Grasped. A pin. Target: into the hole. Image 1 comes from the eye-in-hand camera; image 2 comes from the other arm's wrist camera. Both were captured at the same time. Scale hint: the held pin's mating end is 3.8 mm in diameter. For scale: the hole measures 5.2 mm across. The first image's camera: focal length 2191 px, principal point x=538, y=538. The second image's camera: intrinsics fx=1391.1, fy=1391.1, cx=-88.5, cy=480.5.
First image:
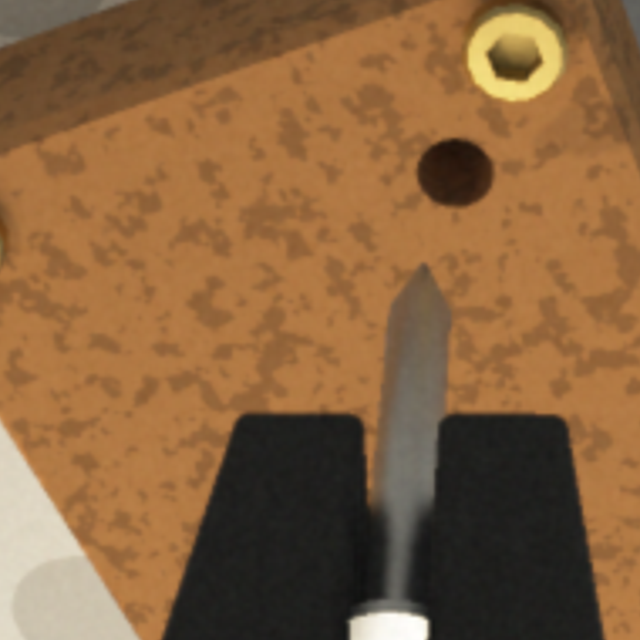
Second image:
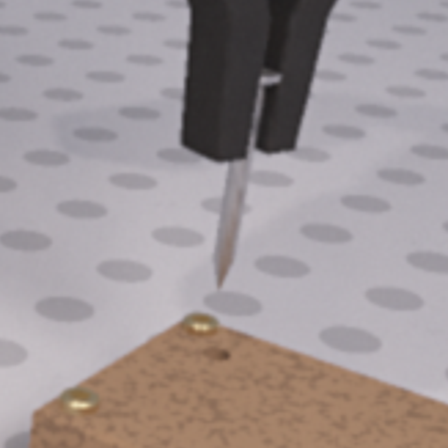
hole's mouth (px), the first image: x=455, y=173
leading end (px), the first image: x=423, y=266
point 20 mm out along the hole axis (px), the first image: x=445, y=336
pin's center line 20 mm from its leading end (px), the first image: x=409, y=455
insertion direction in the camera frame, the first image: [0.00, -0.62, 0.79]
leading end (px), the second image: x=218, y=289
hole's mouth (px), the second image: x=216, y=354
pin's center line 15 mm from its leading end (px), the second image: x=232, y=207
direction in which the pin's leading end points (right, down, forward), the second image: [-0.04, 0.84, 0.53]
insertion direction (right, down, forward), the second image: [-0.04, 0.84, 0.53]
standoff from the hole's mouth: 12.9 mm
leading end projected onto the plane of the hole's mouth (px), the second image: x=207, y=354
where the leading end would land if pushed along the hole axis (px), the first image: x=431, y=166
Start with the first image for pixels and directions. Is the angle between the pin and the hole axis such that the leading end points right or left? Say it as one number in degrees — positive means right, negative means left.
0
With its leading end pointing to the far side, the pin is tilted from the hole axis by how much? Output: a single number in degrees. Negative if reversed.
0
